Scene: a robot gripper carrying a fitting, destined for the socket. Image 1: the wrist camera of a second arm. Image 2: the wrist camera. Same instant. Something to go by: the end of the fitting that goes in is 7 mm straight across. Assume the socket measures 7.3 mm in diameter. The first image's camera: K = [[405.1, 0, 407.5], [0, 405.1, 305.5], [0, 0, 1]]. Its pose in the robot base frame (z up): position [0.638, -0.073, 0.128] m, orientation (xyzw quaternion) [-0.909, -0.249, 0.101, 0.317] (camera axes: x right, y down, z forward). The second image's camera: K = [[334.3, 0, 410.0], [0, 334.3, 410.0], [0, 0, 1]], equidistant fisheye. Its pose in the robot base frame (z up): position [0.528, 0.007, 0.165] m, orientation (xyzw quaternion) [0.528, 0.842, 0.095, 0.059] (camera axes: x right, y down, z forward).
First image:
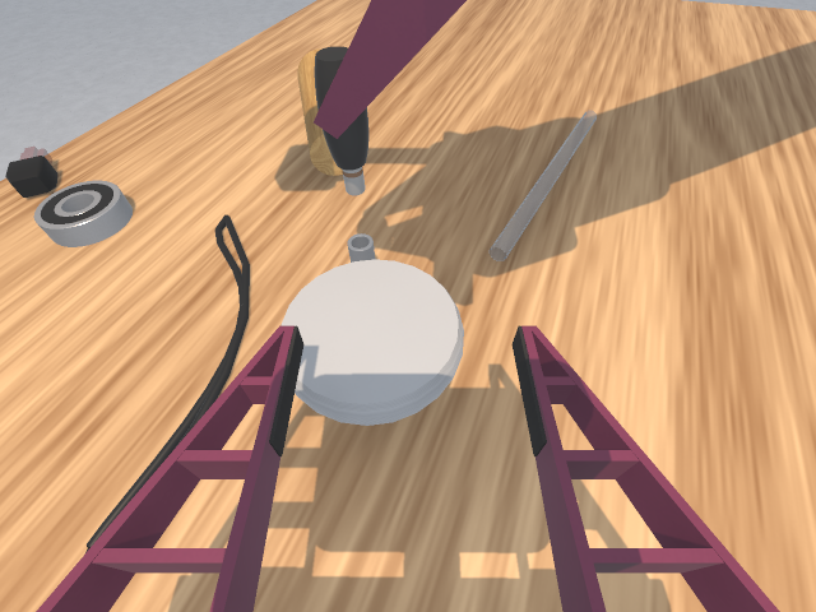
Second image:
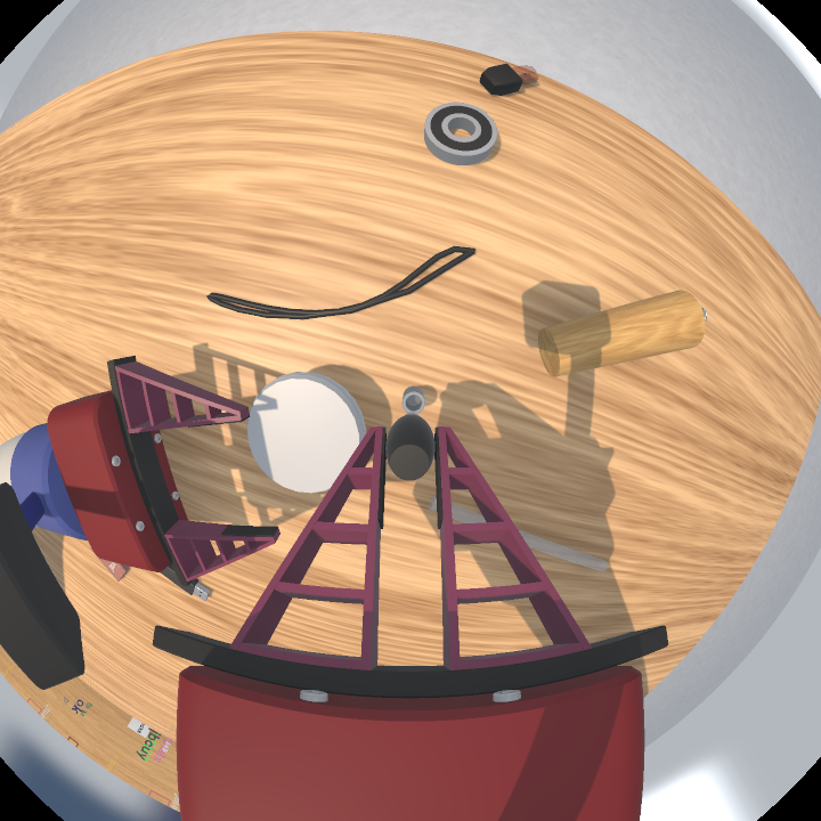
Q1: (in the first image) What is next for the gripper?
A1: Shift the fitting 1.3 mm left and 1.4 mm farther from the camera. Then guide it straight in.
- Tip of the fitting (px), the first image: (355, 189)
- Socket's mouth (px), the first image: (360, 241)
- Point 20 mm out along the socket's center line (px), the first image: (353, 200)
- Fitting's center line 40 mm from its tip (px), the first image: (336, 68)
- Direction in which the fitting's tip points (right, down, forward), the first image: [0.03, 0.61, 0.79]
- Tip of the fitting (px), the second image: (411, 420)
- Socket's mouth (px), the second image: (413, 403)
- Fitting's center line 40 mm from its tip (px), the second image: (409, 457)
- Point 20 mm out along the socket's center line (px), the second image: (414, 413)
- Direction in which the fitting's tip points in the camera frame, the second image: [0.02, -0.22, 0.98]
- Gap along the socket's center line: 25.4 mm
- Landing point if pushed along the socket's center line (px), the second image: (411, 406)
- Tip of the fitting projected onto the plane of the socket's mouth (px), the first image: (363, 243)
